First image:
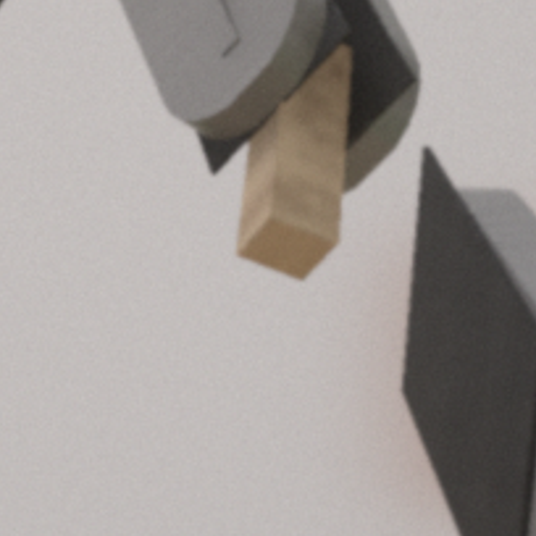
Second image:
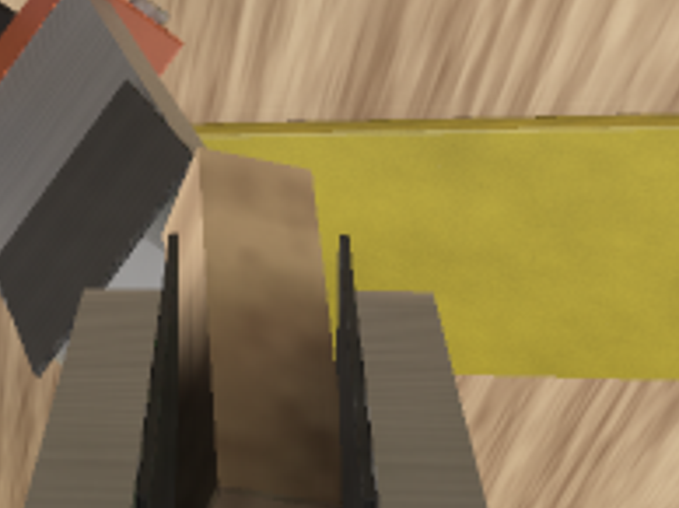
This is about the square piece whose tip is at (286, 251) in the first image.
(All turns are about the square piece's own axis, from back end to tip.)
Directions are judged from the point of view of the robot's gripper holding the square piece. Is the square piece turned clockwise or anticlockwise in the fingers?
Clockwise

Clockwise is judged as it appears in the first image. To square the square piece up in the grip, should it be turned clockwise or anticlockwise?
Clockwise

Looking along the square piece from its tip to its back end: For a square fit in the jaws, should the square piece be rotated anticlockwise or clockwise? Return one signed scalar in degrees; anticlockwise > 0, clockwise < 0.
-18

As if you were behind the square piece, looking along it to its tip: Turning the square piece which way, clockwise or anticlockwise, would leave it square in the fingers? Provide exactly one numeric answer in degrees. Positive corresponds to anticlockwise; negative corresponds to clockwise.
18
